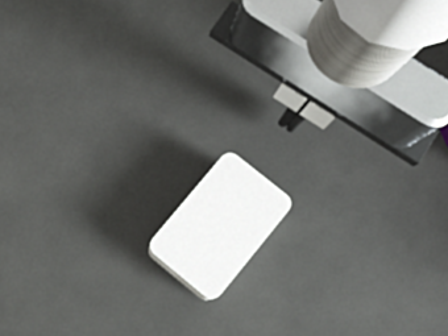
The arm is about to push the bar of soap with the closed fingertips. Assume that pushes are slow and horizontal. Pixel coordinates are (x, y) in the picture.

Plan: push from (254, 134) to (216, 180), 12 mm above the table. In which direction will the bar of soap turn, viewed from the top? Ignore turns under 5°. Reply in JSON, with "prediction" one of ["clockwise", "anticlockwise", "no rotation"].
{"prediction": "anticlockwise"}
